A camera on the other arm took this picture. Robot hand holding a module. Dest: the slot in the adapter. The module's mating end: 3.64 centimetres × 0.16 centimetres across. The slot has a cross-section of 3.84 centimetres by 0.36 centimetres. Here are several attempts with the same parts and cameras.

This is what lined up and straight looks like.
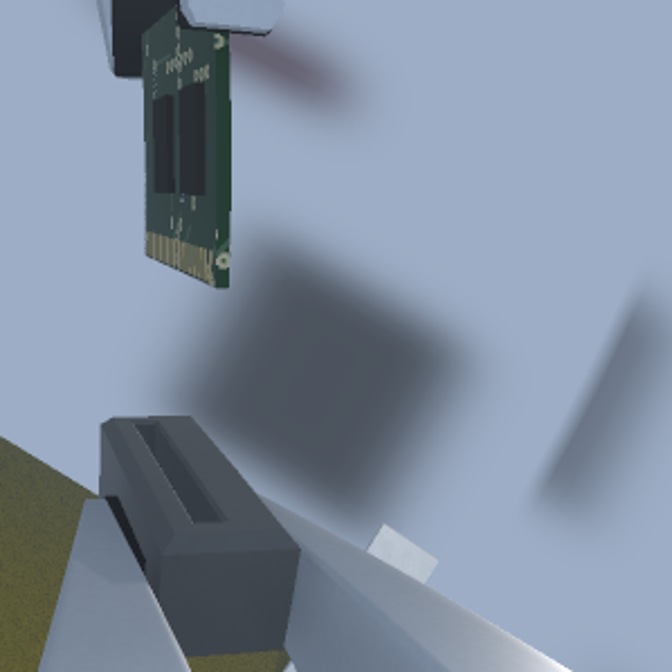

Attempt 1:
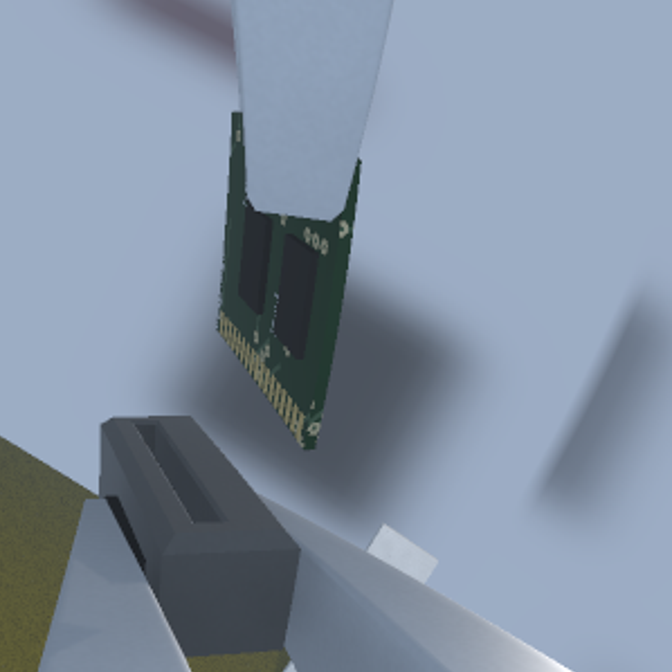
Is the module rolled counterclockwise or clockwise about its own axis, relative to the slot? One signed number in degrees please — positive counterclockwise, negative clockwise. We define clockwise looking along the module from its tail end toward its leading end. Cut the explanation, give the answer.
1
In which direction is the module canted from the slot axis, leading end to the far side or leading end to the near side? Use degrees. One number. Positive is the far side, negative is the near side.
11
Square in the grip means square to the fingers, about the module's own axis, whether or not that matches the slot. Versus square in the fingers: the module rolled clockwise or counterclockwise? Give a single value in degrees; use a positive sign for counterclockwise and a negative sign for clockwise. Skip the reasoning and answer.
19
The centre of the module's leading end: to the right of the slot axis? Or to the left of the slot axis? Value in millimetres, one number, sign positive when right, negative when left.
11.4
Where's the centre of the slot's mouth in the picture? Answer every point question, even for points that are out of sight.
x=172, y=462
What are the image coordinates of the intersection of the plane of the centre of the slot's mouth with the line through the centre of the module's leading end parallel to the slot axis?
x=252, y=461

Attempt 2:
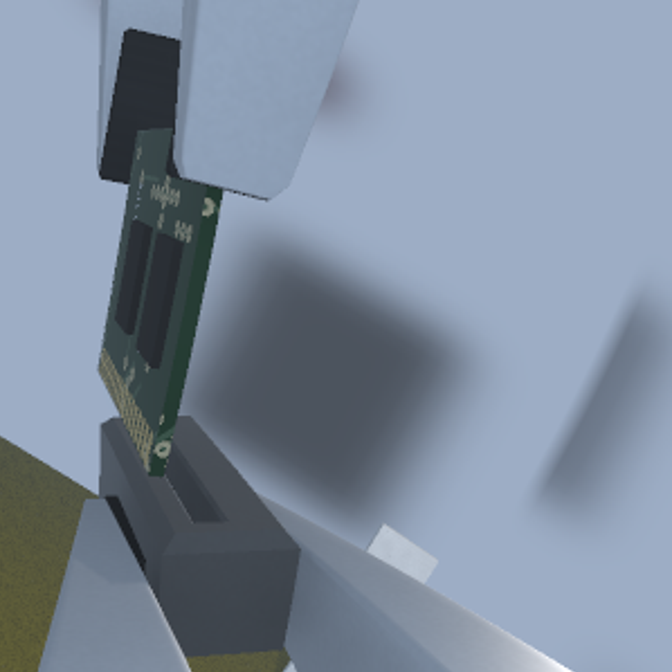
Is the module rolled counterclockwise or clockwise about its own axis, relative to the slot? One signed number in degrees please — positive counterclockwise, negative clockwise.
0
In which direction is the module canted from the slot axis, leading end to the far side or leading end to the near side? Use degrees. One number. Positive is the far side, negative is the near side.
1
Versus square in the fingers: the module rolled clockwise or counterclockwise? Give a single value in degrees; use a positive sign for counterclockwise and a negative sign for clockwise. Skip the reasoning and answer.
0
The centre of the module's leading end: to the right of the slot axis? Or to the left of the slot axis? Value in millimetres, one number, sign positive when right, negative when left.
-6.5
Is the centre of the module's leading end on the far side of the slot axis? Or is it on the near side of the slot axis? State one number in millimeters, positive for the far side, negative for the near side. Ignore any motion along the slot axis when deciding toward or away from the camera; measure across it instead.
-11.9
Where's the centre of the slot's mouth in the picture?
x=172, y=462
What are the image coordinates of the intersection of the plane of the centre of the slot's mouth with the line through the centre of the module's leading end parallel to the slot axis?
x=122, y=492

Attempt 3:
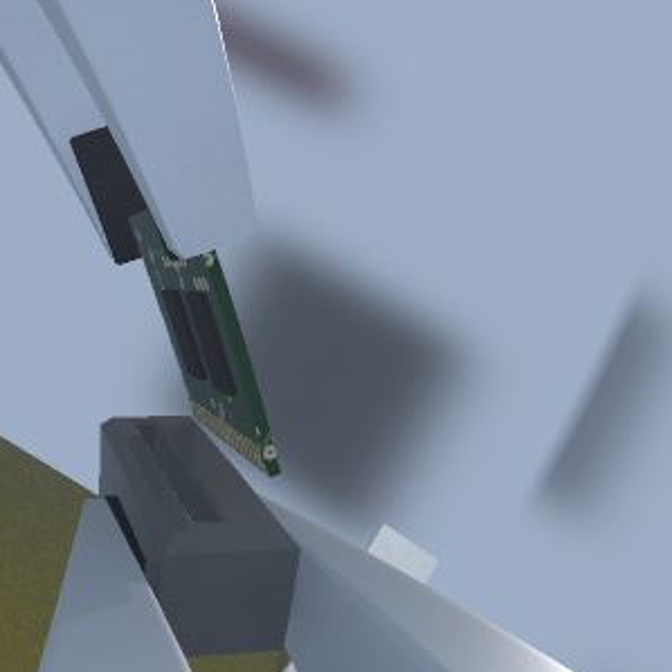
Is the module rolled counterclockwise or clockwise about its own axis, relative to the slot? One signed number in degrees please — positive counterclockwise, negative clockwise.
0
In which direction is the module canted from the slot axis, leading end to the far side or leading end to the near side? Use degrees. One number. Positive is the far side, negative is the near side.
-1
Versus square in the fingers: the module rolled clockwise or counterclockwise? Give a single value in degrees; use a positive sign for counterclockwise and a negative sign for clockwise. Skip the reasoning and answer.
0
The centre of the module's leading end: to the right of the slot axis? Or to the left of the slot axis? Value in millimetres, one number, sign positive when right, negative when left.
8.3
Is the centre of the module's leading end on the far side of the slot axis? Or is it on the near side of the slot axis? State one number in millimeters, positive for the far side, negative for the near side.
3.5
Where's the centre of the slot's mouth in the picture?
x=172, y=462
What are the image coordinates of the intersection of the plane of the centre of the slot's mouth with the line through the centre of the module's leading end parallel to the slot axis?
x=230, y=459

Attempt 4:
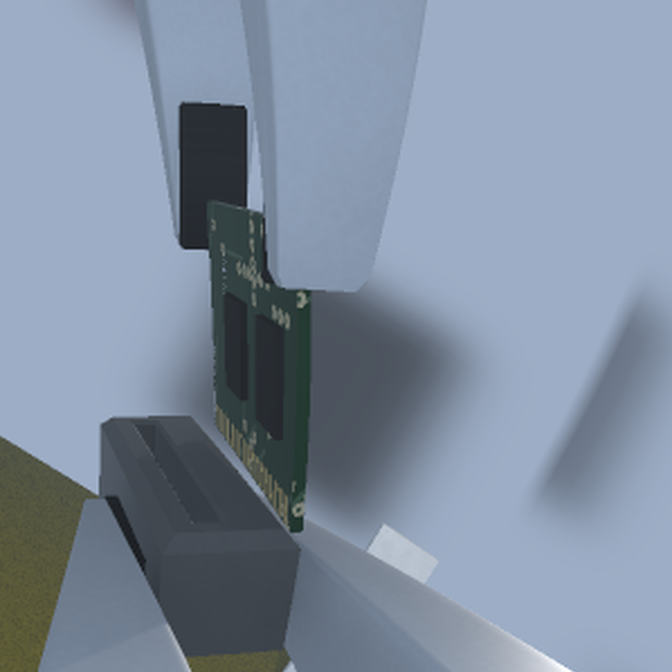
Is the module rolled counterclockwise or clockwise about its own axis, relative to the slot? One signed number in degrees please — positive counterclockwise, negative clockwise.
-2
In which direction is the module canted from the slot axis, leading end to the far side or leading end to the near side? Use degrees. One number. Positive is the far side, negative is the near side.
3
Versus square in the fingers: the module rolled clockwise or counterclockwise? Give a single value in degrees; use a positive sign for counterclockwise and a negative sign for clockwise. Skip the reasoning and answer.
0
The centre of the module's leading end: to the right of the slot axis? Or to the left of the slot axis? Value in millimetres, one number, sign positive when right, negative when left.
11.2
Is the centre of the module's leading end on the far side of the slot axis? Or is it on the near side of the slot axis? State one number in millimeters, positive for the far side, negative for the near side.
-2.5
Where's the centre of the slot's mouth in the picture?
x=172, y=462
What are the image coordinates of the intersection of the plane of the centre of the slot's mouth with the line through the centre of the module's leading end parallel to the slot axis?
x=252, y=476

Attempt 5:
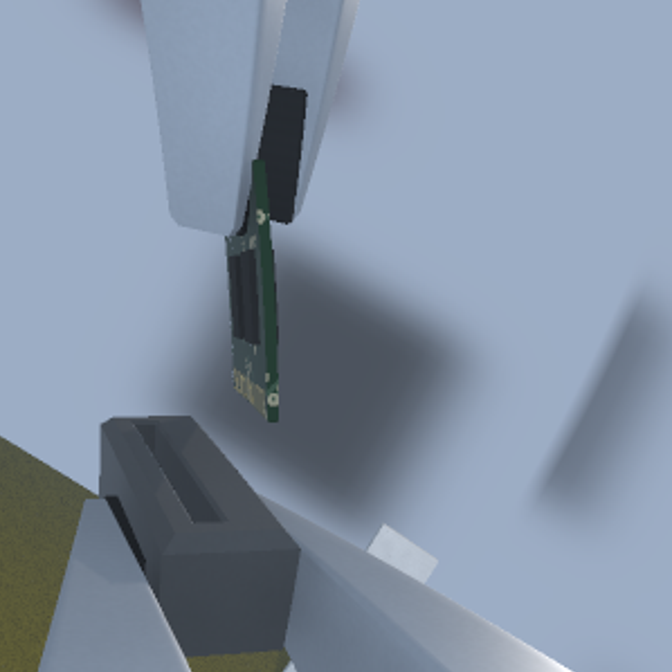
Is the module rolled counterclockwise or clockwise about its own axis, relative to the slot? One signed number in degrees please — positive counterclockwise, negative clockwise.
-11
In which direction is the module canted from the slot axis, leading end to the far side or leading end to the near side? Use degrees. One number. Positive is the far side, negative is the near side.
-7
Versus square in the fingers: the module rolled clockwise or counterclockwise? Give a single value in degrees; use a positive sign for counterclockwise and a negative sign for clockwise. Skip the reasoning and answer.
32
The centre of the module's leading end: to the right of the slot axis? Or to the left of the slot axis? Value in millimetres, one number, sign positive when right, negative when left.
11.3
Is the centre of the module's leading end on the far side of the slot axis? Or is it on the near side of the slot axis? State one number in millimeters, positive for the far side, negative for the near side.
15.5
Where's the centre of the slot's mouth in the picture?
x=172, y=462
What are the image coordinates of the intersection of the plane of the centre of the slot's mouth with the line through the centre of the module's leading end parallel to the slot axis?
x=250, y=435

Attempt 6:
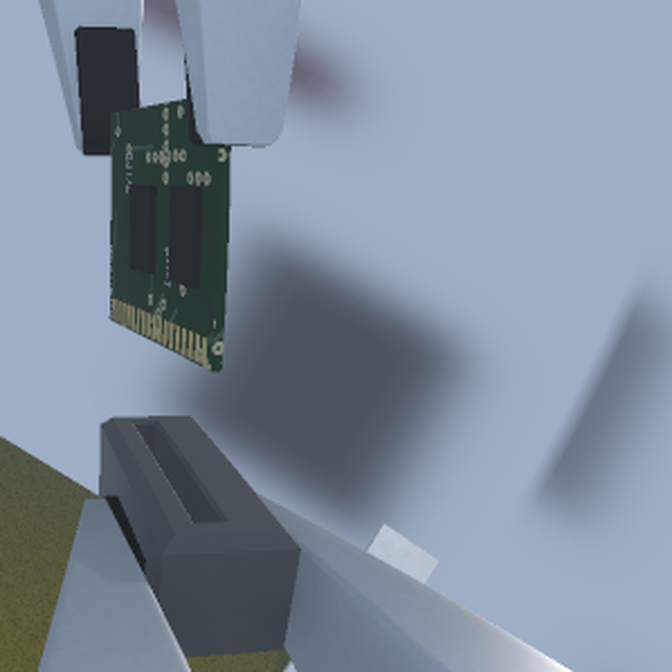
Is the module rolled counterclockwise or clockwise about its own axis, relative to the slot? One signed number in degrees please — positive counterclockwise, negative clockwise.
11
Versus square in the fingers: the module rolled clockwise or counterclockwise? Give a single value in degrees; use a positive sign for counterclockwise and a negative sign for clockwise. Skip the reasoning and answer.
0
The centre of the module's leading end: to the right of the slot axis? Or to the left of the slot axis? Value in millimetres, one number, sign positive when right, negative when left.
-2.8
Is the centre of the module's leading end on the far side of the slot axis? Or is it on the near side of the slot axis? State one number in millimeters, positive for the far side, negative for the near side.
9.9
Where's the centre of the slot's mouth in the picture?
x=172, y=462
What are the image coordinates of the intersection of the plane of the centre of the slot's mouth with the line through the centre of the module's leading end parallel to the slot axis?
x=154, y=439

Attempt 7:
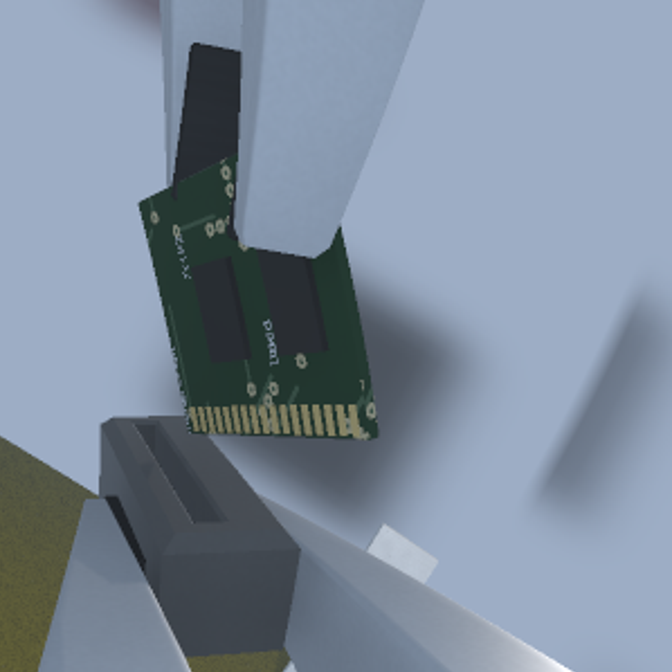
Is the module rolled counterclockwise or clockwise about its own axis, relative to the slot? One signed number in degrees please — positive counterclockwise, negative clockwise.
20
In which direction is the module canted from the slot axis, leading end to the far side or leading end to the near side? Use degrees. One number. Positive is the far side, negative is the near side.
-10
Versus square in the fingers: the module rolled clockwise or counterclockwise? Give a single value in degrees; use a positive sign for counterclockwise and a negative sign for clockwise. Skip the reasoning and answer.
23
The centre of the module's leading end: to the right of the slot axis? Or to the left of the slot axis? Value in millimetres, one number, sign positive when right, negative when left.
13.0
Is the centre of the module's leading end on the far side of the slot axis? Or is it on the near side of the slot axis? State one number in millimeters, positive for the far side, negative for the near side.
-7.2
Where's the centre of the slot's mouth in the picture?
x=172, y=462
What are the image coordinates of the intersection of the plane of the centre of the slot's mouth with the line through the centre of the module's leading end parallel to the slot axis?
x=265, y=490
